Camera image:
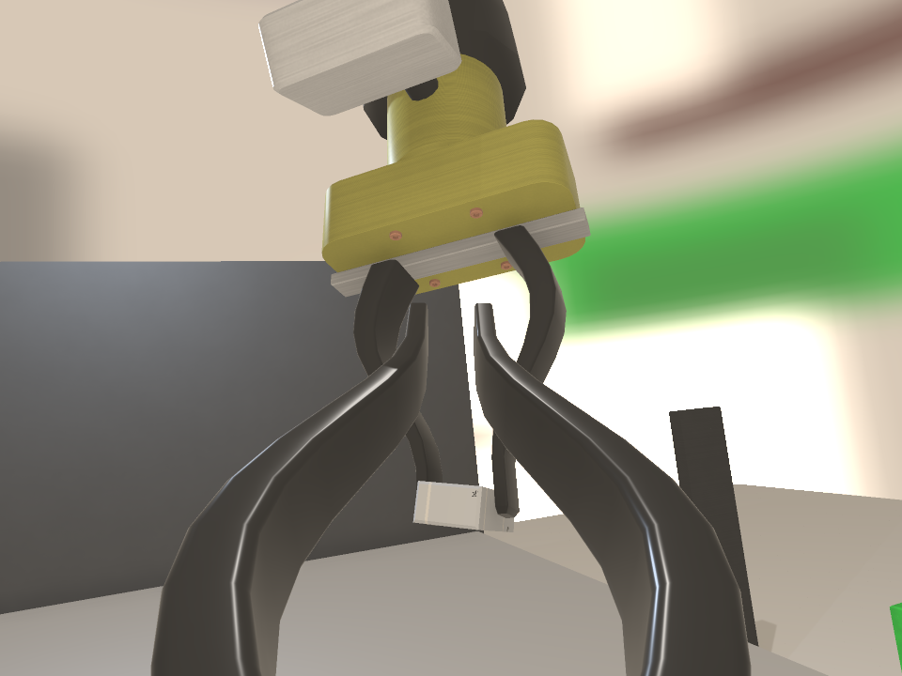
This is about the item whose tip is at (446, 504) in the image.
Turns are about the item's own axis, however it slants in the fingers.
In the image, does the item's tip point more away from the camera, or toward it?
toward
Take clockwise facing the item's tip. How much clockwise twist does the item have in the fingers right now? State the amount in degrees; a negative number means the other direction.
11
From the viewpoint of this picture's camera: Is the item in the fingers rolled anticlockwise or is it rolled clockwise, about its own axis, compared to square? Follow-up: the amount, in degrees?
clockwise, 11°
